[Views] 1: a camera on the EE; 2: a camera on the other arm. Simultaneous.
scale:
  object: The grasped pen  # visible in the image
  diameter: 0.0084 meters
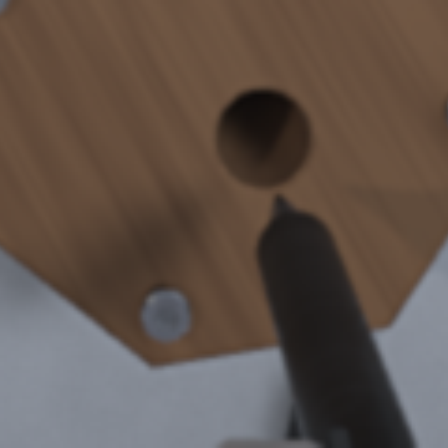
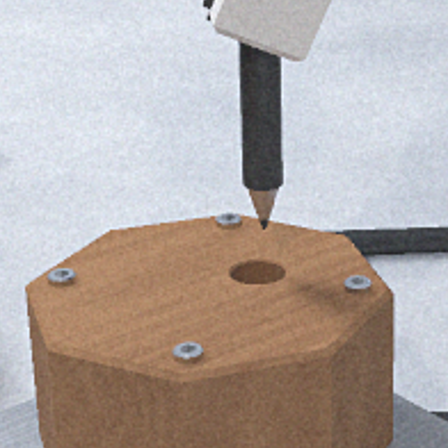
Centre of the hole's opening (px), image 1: [263, 140]
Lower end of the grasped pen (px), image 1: [278, 198]
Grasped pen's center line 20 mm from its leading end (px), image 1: [316, 315]
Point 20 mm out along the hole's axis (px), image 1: [295, 234]
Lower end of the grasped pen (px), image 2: [264, 228]
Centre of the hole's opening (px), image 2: [258, 271]
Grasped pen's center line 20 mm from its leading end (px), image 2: [261, 141]
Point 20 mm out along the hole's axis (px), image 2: [255, 186]
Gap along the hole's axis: 10 mm
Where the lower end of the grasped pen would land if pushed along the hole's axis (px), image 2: [265, 270]
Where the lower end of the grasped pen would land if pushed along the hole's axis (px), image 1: [263, 153]

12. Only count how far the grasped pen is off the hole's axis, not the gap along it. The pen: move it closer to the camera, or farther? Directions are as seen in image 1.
Closer

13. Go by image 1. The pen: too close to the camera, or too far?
Too far
